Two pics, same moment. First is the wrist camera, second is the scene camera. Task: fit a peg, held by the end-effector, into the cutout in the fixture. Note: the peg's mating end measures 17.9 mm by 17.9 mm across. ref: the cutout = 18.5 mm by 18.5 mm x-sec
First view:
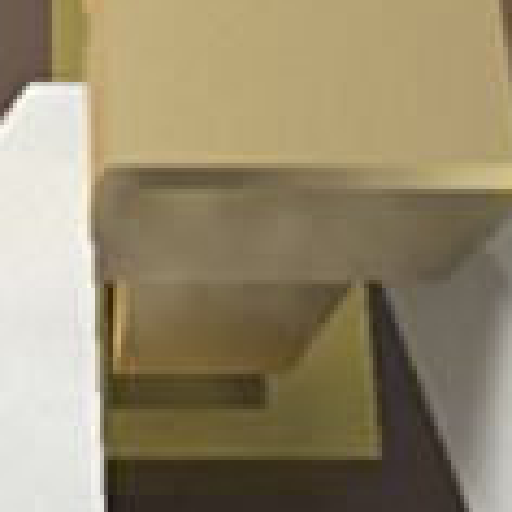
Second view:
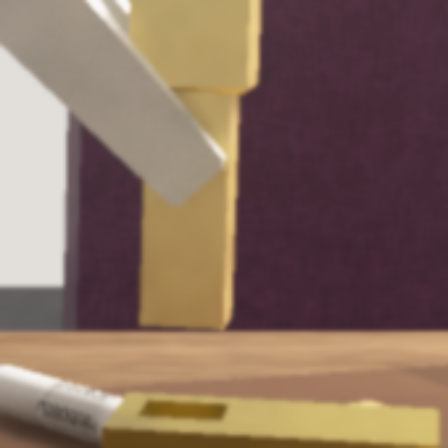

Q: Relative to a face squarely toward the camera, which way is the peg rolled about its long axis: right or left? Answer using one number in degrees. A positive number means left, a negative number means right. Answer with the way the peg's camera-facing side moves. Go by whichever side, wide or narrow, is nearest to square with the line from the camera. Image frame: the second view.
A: 6
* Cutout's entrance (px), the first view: [185, 330]
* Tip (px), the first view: [198, 289]
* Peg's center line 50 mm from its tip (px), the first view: [255, 120]
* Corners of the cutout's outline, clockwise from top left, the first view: [106, 255], [258, 255], [267, 409], [108, 409]
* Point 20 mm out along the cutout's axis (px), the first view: [198, 288]
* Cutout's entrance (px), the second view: [183, 410]
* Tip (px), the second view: [186, 320]
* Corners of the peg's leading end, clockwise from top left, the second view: [150, 311], [230, 315], [223, 329], [139, 325]
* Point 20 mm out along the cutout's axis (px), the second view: [186, 320]
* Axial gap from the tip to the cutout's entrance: 20 mm
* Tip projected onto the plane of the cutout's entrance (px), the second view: [183, 410]
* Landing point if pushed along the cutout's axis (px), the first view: [185, 331]

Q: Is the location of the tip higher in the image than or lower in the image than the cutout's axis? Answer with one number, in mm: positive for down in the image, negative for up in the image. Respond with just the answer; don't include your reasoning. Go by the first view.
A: 0

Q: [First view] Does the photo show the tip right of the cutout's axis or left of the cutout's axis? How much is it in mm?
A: 0 mm
